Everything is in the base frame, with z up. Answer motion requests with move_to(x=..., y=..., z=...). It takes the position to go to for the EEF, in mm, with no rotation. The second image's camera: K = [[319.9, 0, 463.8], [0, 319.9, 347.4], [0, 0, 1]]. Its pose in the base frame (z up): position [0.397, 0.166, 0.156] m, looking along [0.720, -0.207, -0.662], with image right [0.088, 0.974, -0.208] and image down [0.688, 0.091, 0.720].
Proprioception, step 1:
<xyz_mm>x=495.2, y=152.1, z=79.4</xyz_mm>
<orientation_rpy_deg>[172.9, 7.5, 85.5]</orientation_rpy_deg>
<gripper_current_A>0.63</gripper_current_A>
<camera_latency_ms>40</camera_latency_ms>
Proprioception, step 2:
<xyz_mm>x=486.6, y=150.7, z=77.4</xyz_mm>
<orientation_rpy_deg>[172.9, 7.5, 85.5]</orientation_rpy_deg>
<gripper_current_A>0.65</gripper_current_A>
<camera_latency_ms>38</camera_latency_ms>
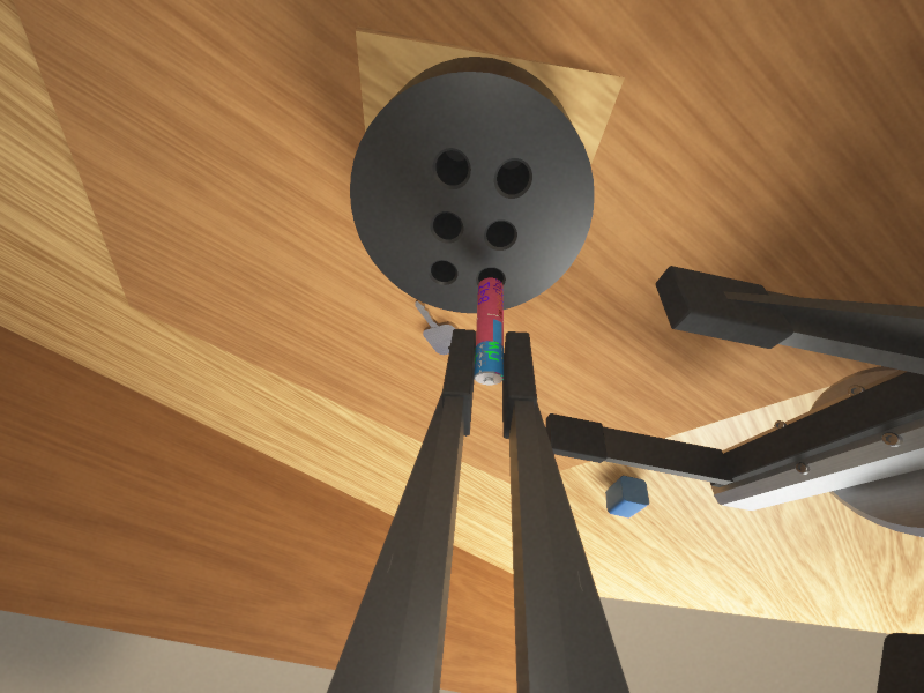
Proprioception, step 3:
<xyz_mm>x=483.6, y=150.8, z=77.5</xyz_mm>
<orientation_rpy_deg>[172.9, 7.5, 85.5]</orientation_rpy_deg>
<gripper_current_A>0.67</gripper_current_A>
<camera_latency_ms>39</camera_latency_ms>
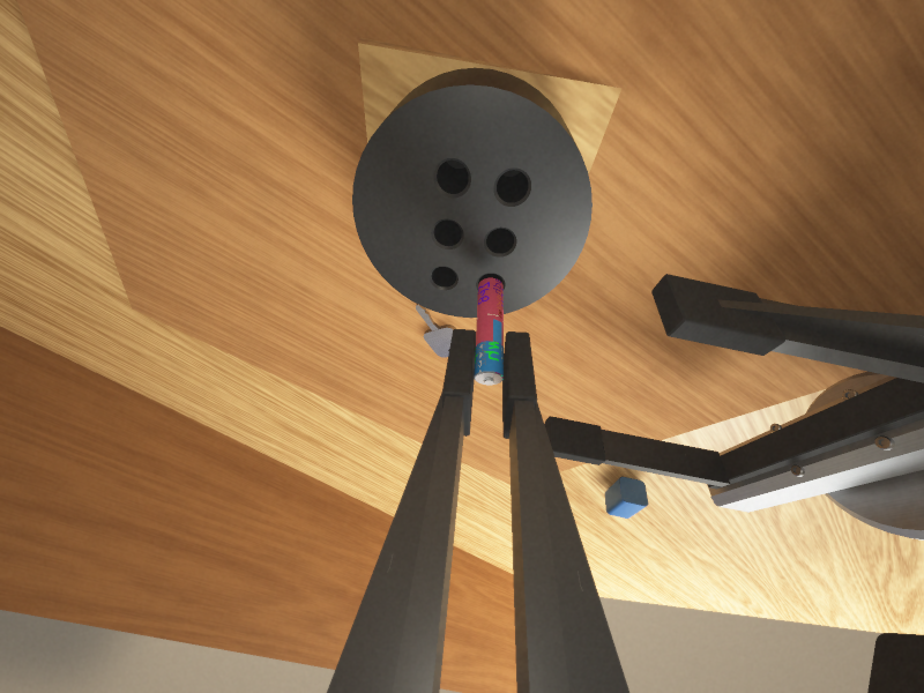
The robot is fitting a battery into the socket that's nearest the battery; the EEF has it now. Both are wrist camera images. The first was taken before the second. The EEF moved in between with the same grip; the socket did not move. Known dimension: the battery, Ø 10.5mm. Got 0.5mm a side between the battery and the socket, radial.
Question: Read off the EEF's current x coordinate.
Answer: 483.6

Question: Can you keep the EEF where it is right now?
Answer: move_to(x=483.6, y=150.8, z=77.5)
